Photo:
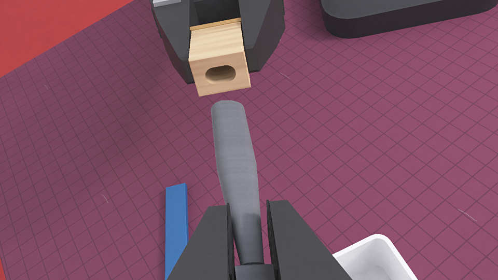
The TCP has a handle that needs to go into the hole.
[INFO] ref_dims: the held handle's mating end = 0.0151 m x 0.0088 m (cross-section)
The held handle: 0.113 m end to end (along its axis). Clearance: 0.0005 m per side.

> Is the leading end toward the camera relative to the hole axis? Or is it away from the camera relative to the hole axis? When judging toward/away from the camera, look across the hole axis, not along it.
toward
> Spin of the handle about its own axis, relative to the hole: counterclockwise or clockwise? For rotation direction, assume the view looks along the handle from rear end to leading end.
clockwise
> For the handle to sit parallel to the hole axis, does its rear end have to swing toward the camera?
no
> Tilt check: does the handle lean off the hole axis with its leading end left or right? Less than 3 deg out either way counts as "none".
left
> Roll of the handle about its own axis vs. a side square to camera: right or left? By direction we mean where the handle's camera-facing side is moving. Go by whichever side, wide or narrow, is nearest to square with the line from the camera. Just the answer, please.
right
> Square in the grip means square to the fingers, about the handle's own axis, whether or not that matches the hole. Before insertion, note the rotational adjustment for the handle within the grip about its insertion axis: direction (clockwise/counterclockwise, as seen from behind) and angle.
Counterclockwise, 9°
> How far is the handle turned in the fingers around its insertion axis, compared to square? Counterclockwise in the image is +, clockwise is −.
-9°
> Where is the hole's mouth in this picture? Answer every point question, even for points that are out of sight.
(220, 74)
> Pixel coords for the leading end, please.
(226, 105)
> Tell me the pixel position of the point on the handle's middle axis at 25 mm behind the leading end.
(232, 137)
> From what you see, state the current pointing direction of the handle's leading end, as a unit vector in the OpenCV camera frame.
[-0.13, -0.60, 0.79]
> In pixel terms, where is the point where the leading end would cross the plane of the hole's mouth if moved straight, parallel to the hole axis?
(225, 70)
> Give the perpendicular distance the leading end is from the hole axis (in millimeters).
3.5 mm
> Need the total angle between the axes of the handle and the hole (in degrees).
4 deg
